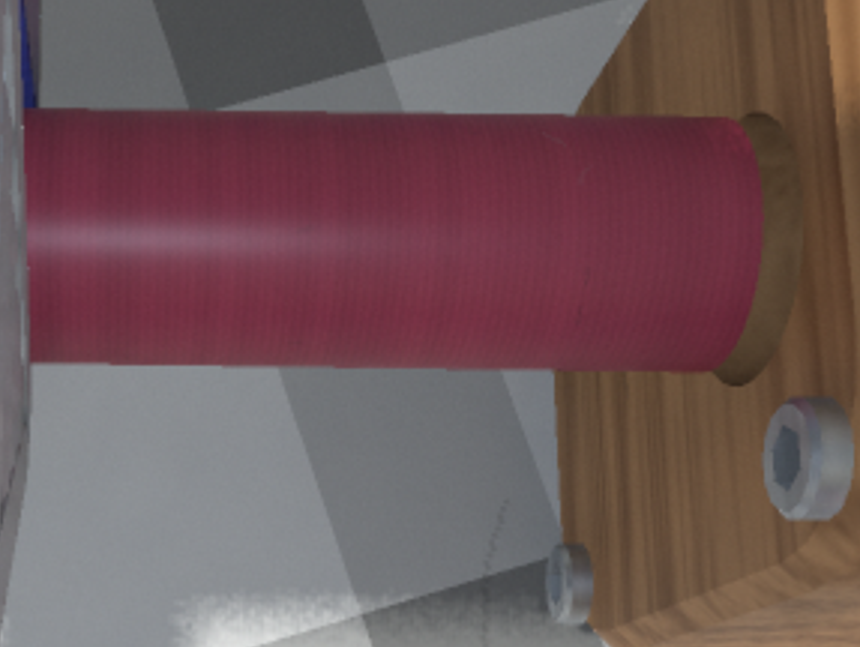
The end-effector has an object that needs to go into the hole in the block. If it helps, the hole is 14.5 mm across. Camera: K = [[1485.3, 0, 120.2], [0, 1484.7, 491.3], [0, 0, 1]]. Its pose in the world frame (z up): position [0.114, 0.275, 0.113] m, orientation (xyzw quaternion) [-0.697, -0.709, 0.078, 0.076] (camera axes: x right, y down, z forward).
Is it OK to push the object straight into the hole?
Yes. It's lined up and straight, so push it straight in.
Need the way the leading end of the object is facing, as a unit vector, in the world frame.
[0.00, 1.00, 0.00]
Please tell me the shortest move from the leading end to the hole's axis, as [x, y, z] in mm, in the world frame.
[0.1, 0.0, -0.3]
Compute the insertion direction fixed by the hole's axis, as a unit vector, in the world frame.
[0.00, 1.00, 0.00]
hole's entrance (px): (741, 251)
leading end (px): (709, 246)
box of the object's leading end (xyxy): [664, 117, 763, 371]
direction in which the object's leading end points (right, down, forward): [1.00, 0.01, 0.00]
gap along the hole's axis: 1.9 mm
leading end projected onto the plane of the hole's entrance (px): (744, 246)
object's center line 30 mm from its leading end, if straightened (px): (148, 237)
